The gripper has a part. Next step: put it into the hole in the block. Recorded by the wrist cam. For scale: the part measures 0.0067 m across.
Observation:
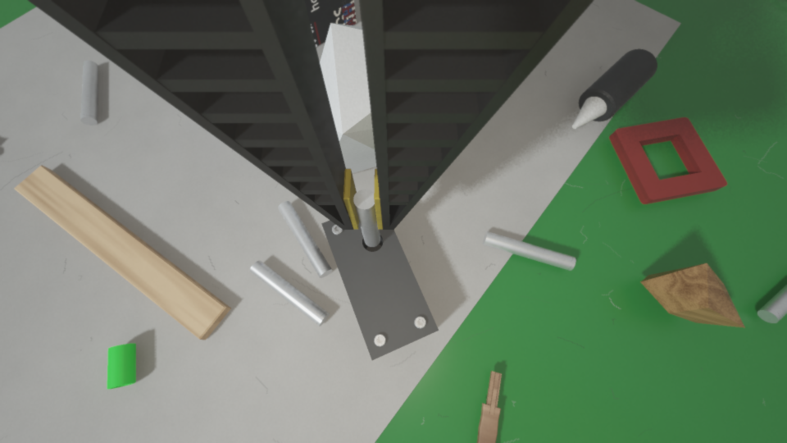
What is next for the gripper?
It's lined up and straight, so push it straight in.
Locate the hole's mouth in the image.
(372, 241)
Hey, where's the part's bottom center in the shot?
(372, 239)
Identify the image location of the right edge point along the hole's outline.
(382, 239)
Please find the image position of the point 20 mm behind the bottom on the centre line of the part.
(369, 222)
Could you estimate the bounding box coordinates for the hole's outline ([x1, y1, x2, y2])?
[362, 231, 383, 251]
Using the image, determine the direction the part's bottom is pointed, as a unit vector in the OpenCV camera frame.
[0.00, 0.35, 0.94]
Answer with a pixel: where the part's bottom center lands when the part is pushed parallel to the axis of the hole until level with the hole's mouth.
(372, 241)
